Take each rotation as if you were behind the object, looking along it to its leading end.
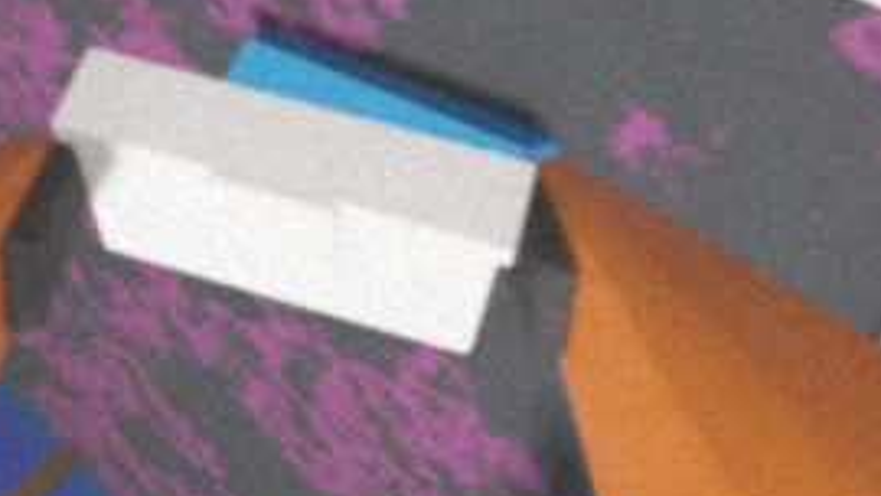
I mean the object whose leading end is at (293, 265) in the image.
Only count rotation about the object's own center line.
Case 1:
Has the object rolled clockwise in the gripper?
Yes
